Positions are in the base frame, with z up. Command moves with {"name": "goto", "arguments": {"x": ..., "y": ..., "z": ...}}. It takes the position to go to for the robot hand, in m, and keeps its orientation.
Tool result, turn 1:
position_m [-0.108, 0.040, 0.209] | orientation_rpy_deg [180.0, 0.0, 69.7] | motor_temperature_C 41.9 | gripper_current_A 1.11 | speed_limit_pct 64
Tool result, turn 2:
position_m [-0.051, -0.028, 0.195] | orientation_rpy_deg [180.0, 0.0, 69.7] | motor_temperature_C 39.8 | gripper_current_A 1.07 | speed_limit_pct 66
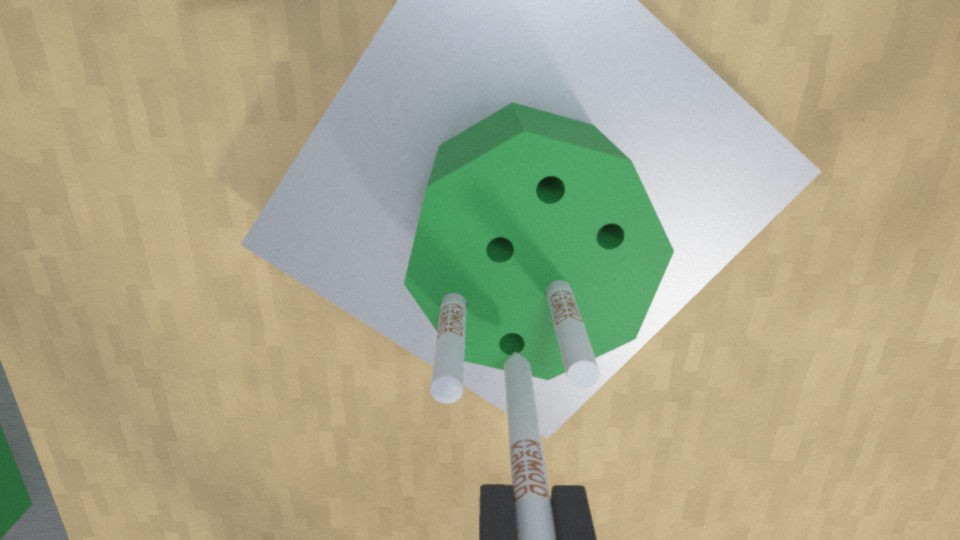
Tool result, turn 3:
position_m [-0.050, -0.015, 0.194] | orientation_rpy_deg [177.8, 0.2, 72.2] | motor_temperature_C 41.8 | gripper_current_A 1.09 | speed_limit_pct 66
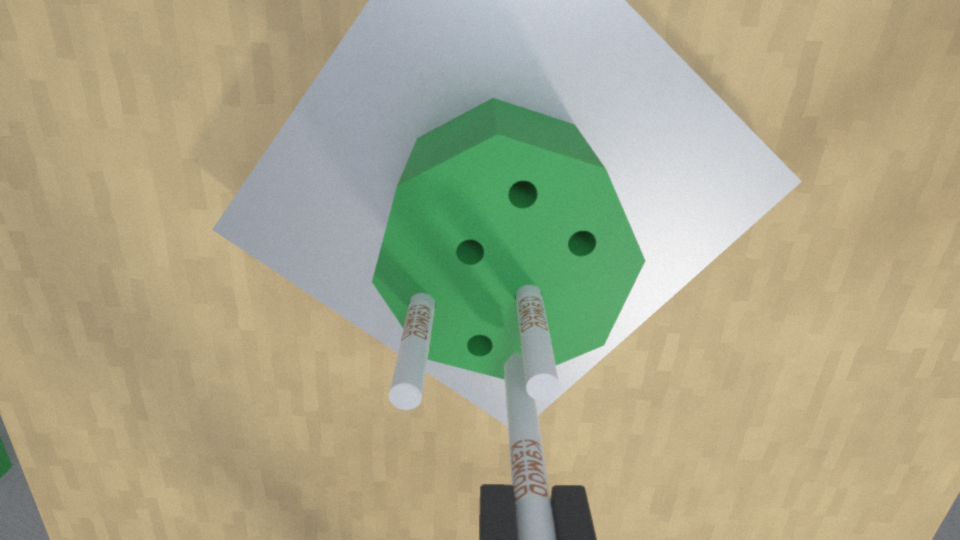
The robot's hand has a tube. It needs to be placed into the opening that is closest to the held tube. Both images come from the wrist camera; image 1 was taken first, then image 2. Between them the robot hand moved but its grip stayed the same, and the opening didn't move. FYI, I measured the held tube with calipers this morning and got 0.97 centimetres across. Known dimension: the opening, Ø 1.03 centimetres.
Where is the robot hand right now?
[-0.050, -0.015, 0.194]

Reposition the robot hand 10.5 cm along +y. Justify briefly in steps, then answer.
Now at [-0.050, -0.015, 0.194]
Move by [0.000, 0.105, 0.000]
x: -0.050 + 0.000 = -0.050
y: -0.015 + 0.105 = 0.090
z: 0.194 + 0.000 = 0.194
So: {"name": "goto", "arguments": {"x": -0.050, "y": 0.090, "z": 0.194}}

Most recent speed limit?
66%
